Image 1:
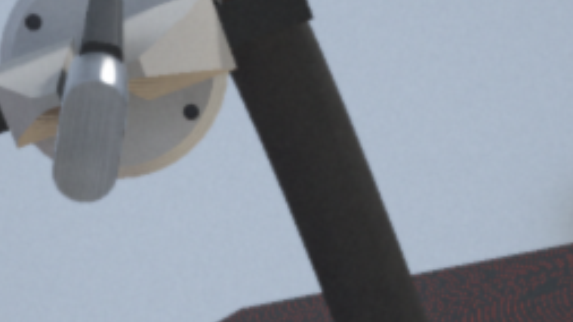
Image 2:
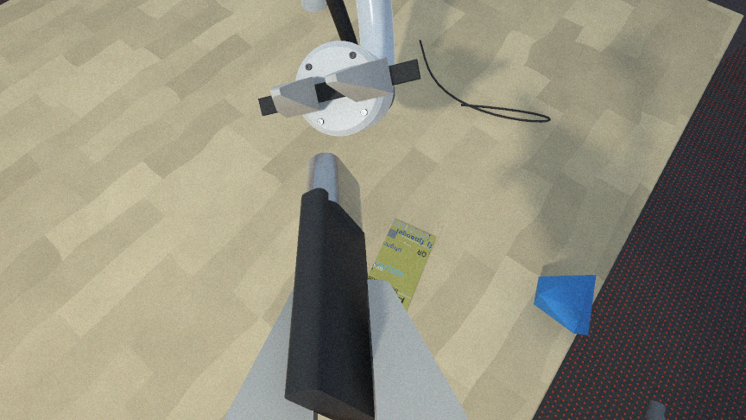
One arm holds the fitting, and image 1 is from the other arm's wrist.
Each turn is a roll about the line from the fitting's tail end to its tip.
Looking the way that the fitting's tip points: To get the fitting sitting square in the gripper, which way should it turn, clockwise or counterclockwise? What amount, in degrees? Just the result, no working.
Clockwise, 30.6°
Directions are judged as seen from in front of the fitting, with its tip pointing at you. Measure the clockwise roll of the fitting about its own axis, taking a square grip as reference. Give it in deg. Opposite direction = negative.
+30.6
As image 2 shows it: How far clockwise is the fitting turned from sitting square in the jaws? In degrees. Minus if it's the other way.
-30.6
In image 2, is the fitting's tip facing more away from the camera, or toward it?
Away
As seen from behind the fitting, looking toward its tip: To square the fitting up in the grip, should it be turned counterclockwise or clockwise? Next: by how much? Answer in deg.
Clockwise, 30.6°
